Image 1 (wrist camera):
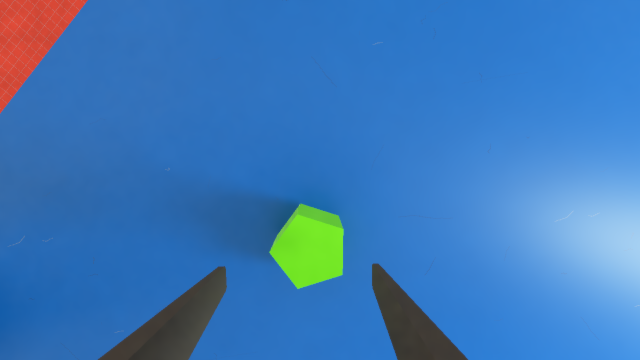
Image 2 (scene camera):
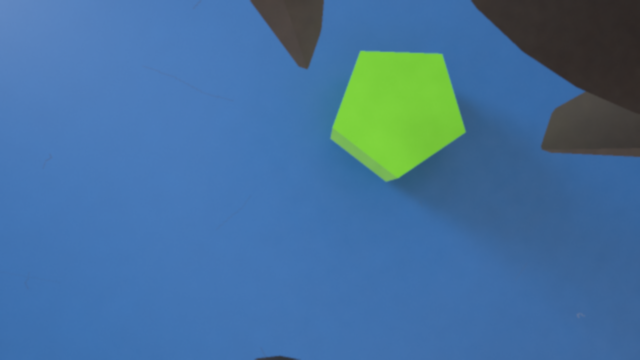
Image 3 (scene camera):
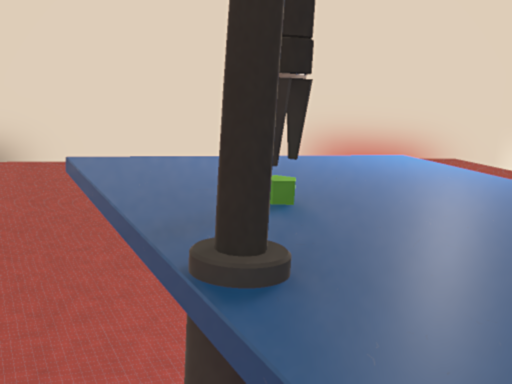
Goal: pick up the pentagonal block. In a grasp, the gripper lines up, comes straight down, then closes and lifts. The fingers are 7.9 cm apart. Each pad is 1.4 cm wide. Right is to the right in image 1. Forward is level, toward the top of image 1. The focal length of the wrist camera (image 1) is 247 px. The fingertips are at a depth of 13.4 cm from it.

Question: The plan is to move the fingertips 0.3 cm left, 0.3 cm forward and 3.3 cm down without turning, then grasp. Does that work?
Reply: Yes.

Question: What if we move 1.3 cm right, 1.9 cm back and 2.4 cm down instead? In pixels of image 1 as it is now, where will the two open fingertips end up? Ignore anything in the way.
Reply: (260, 285) and (382, 283)

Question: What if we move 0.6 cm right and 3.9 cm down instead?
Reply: (254, 249) and (368, 247)

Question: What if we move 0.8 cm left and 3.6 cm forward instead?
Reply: (207, 212) and (357, 210)

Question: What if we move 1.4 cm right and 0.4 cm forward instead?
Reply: (252, 269) and (398, 266)
